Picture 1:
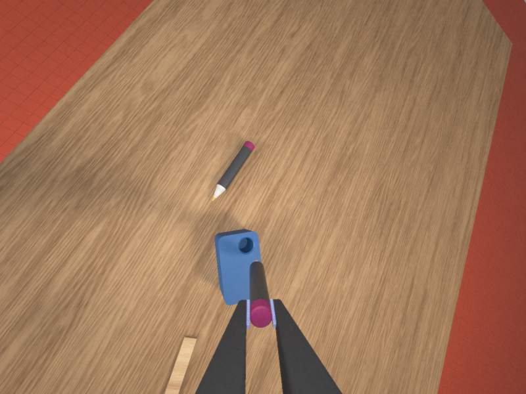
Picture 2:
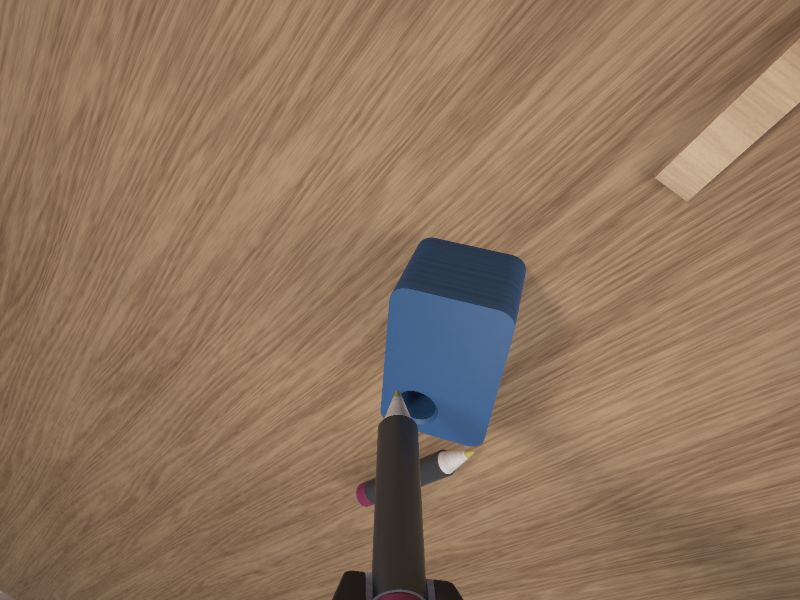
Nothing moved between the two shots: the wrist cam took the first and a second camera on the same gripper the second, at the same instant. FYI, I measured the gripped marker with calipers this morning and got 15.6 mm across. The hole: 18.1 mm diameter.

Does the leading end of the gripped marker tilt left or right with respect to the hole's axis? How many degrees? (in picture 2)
15.2° left
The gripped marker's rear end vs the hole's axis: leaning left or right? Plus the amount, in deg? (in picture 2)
15.2° right
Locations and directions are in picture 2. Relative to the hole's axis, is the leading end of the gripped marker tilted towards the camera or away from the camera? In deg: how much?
10.0° away
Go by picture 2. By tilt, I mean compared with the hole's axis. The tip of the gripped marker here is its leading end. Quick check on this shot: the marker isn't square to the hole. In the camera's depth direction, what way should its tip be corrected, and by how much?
Toward the camera, 10.0°
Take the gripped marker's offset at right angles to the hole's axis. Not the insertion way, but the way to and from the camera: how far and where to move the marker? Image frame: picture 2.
15.8 mm farther from the camera
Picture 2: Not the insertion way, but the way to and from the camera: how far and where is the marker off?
15.8 mm too close to the camera
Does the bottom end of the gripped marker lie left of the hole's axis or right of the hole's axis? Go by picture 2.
Left
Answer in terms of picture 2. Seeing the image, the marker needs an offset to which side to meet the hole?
The right
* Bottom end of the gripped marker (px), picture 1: (256, 260)
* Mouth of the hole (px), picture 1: (246, 245)
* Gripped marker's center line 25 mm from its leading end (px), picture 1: (256, 269)
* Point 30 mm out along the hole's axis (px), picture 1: (254, 249)
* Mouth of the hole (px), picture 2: (415, 407)
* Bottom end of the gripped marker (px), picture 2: (397, 391)
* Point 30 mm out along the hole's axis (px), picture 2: (395, 460)
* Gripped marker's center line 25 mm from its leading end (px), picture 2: (397, 434)
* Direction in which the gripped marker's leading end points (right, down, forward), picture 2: [-0.02, -0.51, 0.86]
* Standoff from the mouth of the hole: 9.0 mm
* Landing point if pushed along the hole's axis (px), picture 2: (403, 377)
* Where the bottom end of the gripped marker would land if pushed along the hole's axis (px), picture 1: (253, 258)
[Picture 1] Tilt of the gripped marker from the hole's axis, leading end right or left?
Right
